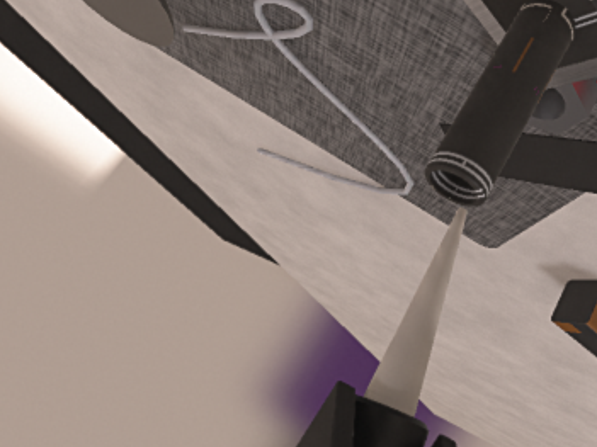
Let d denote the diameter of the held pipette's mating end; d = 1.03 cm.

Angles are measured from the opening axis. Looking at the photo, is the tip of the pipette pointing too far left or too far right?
It's pointing too far left.
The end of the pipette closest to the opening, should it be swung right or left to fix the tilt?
It should be swung right.
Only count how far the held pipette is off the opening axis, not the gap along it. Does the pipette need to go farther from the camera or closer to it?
Closer to the camera, by 6.6 mm.
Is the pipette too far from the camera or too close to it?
Too far from the camera, by 6.6 mm.
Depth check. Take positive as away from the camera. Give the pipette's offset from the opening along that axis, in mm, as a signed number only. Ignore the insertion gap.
+6.6
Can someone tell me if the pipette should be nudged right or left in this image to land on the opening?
It should be nudged left.
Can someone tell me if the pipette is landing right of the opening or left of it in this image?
It's landing right of it.
